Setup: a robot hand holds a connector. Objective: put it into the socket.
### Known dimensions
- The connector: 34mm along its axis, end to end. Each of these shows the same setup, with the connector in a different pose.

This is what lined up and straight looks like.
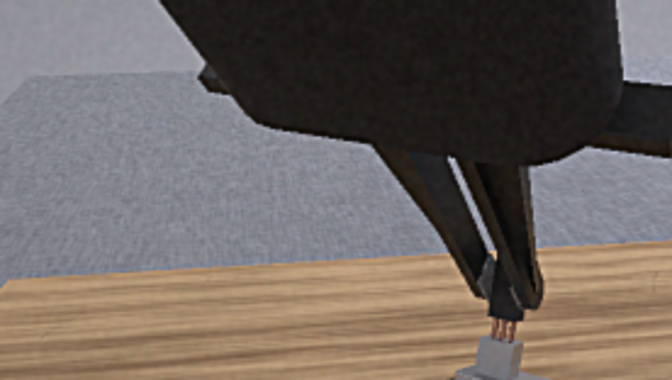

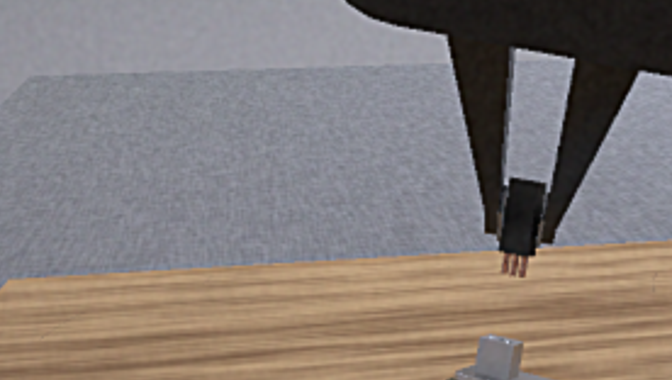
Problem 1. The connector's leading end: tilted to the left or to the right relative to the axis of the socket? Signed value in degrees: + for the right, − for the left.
0
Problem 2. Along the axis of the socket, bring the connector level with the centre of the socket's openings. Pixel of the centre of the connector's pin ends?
(502, 339)
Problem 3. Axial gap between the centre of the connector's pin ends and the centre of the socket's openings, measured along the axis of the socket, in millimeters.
24.2 mm

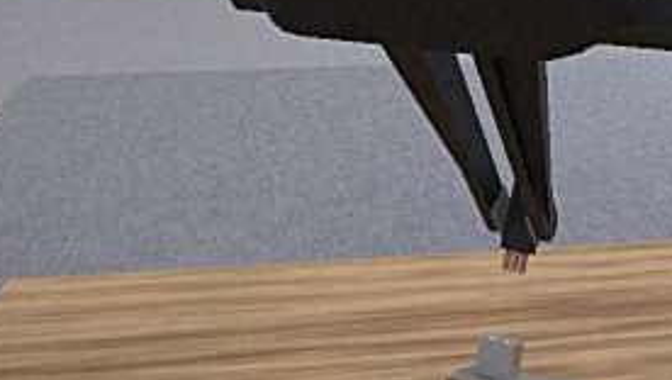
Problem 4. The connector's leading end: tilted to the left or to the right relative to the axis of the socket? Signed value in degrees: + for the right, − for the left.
-3
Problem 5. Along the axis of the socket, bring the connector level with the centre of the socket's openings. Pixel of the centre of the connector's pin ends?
(502, 333)
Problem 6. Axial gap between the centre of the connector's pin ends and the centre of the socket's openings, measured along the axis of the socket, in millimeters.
24.4 mm
